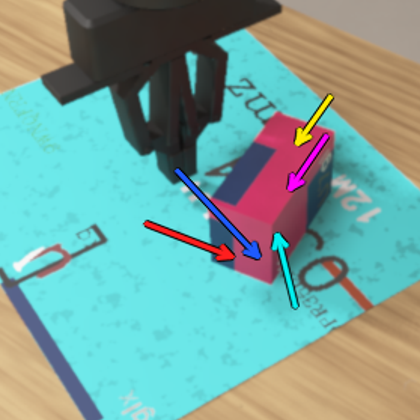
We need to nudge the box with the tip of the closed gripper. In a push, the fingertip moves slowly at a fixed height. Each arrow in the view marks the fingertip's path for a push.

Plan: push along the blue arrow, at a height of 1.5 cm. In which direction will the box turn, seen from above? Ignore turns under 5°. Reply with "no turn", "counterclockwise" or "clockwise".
counterclockwise
